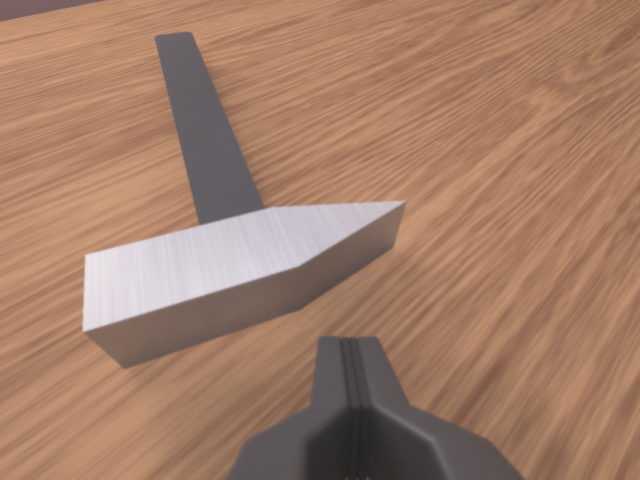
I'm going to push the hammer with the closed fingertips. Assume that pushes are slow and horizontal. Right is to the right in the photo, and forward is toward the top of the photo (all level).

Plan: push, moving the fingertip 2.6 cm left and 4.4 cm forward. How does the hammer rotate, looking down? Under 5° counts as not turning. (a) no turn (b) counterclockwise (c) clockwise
b

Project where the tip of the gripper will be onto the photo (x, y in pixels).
(270, 247)

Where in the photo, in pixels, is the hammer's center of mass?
(232, 249)

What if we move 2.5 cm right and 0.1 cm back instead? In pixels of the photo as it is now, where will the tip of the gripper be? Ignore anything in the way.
(434, 370)

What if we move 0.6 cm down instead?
(346, 375)

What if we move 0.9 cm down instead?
(346, 378)
